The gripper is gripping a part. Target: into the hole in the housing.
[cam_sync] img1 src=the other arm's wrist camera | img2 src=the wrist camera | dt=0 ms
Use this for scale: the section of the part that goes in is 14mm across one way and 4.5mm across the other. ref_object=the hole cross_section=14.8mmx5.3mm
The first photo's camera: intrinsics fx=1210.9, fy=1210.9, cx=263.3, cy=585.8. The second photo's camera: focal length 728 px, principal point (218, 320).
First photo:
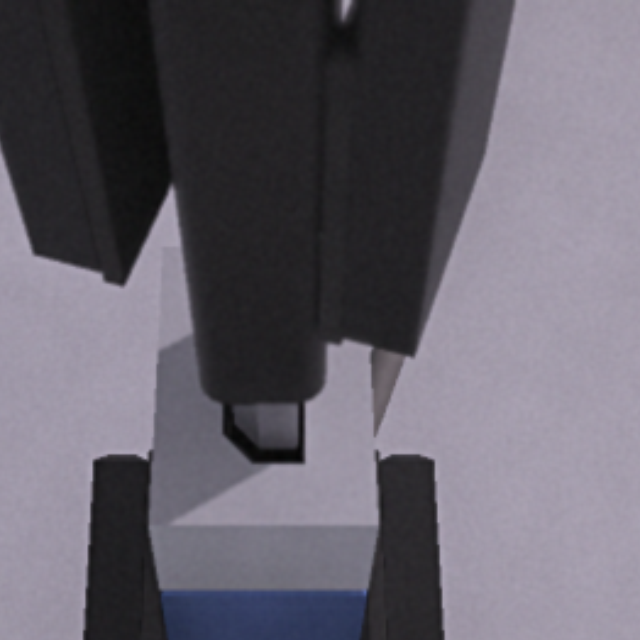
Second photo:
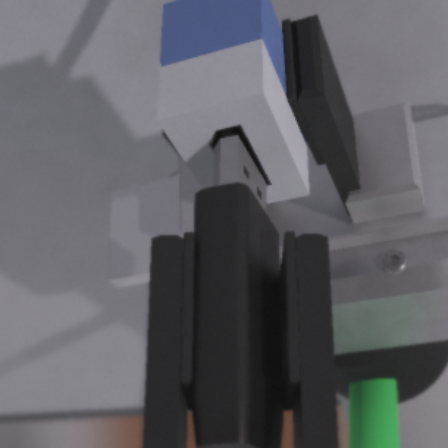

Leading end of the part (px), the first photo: (265, 368)
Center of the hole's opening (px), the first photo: (263, 376)
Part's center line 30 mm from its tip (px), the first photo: (252, 40)
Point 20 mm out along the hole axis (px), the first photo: (263, 171)
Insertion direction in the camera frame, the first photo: [0.00, 0.46, 0.89]
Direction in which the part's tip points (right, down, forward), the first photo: [0.02, 0.40, 0.92]
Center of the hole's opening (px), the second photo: (238, 160)
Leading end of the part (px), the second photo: (238, 161)
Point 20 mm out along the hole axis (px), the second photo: (239, 274)
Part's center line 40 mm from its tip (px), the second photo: (239, 417)
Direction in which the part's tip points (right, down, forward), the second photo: [0.01, -0.93, 0.36]
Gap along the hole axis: 0.6 mm
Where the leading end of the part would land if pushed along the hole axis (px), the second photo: (238, 158)
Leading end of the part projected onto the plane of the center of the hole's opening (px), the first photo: (265, 372)
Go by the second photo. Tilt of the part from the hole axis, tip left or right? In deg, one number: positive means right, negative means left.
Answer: 0.0
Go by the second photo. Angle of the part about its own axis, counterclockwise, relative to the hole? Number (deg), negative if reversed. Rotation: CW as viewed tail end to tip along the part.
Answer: 0.0
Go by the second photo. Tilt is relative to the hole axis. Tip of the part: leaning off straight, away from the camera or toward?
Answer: Toward
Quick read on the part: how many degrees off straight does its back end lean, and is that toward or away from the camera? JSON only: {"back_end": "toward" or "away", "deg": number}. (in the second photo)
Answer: {"back_end": "away", "deg": 4.2}
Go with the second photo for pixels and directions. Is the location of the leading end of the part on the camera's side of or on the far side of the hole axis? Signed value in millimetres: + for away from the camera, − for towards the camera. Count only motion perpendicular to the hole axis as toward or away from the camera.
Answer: -0.4
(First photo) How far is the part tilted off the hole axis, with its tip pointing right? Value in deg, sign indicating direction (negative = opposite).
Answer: 1.4
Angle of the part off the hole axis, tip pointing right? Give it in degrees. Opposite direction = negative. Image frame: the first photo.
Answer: 1.4
